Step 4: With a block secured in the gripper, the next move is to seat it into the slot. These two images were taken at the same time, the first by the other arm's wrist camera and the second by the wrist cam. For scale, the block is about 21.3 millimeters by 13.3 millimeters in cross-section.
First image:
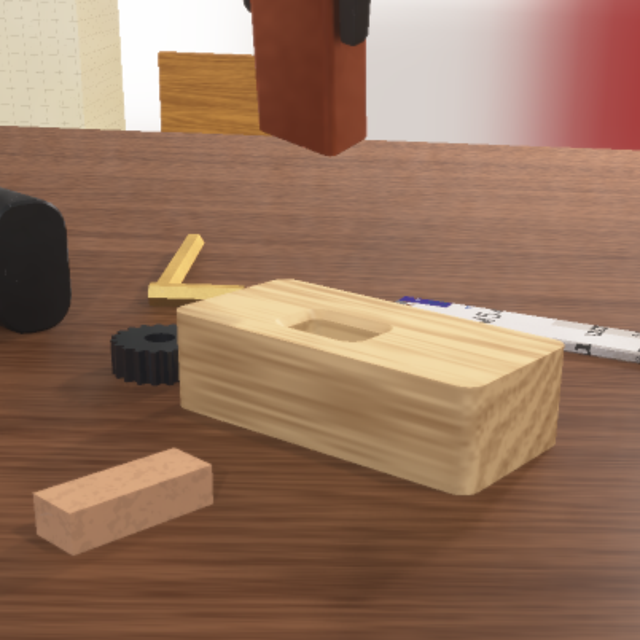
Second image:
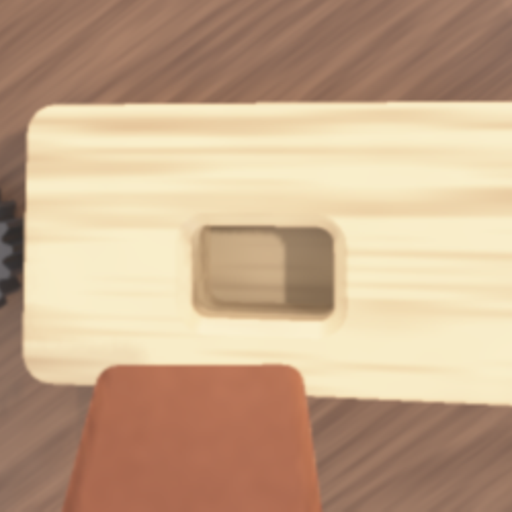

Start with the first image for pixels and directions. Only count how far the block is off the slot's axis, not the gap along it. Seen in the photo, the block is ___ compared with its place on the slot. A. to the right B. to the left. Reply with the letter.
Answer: B
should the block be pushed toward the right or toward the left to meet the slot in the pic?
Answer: toward the right
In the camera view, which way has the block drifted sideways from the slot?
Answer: To the left
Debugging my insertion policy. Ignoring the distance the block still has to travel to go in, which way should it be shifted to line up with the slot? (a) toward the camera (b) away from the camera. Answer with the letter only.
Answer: b
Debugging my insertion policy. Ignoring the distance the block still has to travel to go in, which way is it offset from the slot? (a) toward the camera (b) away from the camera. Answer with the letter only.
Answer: a
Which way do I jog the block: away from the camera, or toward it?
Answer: away
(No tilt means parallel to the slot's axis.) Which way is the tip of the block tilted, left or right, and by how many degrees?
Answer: Right, 2 degrees
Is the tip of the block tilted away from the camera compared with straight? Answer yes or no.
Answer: yes
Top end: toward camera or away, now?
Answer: toward
